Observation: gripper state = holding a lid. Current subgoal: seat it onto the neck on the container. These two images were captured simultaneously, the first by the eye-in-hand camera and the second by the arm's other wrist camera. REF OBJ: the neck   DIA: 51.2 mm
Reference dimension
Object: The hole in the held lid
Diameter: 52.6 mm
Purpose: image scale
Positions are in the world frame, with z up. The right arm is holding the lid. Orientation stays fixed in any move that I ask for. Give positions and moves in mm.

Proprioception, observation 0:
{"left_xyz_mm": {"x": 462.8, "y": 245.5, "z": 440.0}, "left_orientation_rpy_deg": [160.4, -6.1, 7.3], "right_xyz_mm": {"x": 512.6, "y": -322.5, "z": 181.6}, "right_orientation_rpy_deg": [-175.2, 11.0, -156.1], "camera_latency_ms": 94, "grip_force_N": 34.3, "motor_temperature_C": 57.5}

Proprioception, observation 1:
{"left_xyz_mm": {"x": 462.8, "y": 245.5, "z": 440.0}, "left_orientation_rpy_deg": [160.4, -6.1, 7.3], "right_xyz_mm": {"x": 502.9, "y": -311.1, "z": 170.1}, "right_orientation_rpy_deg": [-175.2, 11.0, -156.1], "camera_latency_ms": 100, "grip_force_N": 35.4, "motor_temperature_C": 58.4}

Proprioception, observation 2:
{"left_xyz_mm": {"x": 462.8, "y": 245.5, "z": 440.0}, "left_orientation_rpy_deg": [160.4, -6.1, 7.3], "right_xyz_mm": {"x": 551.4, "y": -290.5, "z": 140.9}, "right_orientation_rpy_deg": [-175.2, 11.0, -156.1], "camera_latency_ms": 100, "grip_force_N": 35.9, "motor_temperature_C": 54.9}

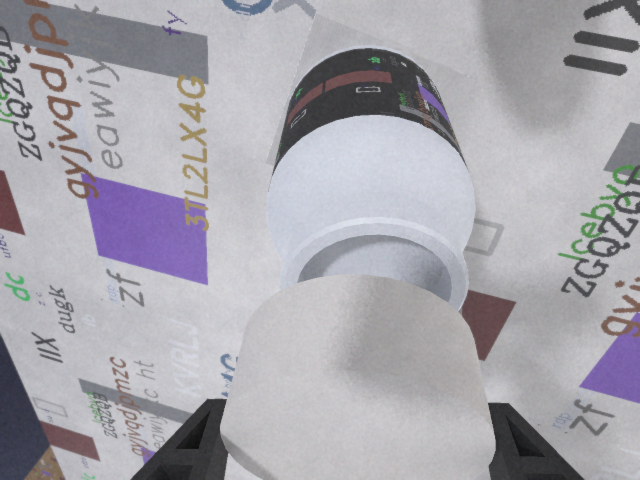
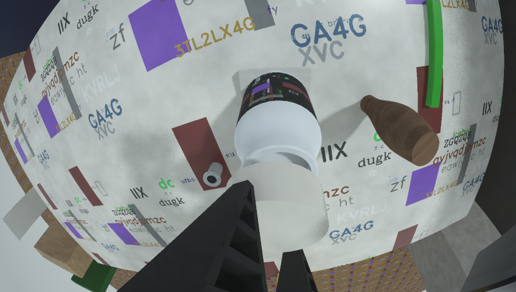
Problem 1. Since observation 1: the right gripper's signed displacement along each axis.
{"x": 48.5, "y": 20.6, "z": -29.2}
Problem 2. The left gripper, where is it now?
{"x": 462.8, "y": 245.5, "z": 440.0}
